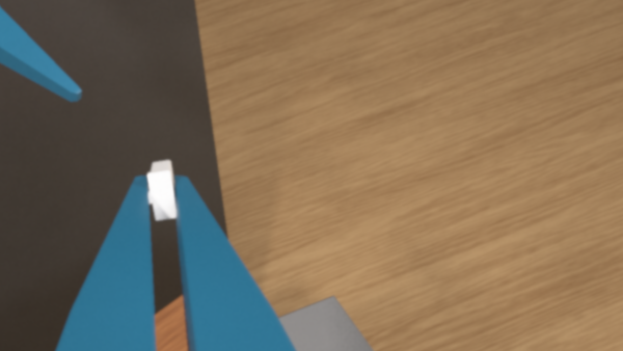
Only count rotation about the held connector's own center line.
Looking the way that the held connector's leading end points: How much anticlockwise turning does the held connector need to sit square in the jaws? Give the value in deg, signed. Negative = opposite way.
-10

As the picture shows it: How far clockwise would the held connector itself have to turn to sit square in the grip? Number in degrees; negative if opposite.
10

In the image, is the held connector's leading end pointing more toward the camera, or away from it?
away

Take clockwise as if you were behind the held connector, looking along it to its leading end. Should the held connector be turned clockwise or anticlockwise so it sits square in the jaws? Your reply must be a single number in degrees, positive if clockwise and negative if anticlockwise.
10

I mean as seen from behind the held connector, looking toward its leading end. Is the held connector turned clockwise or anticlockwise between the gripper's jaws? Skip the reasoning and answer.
anticlockwise
